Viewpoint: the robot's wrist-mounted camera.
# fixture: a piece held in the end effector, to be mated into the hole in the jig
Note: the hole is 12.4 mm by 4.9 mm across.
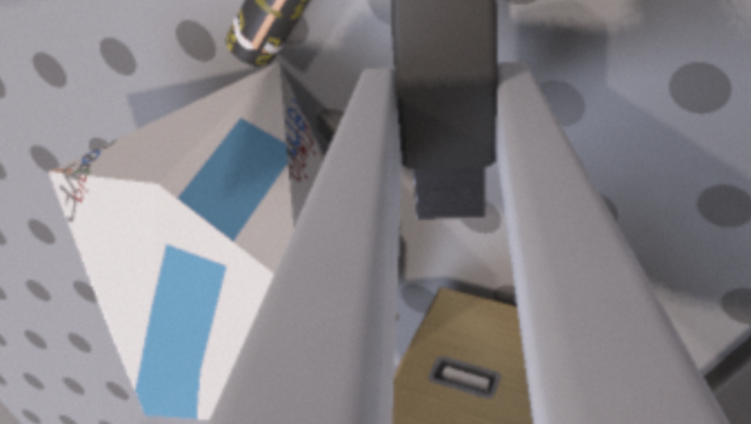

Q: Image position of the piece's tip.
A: (450, 211)

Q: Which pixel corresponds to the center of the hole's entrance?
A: (464, 376)

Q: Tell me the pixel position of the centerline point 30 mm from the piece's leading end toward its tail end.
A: (445, 61)

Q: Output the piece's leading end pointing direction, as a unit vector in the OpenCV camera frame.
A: [0.02, 0.83, 0.56]

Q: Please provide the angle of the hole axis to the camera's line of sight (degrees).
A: 36.3 degrees

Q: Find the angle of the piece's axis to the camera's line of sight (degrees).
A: 49.5 degrees

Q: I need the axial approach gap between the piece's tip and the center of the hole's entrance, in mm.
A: 43.2 mm

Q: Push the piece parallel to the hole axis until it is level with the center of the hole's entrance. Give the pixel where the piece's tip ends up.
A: (458, 366)

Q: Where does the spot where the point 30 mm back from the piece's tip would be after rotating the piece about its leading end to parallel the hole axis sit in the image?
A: (443, 64)

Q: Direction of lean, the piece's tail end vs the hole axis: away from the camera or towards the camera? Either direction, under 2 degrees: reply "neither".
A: neither

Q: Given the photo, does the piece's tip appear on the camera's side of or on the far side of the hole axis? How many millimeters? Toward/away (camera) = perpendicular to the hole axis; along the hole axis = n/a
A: Far side, 2.7 mm

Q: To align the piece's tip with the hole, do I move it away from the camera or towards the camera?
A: Towards

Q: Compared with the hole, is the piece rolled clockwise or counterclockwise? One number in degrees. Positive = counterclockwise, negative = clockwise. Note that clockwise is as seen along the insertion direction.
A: 23.0

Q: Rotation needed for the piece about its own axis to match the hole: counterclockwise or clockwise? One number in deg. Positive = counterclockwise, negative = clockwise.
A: -23.0
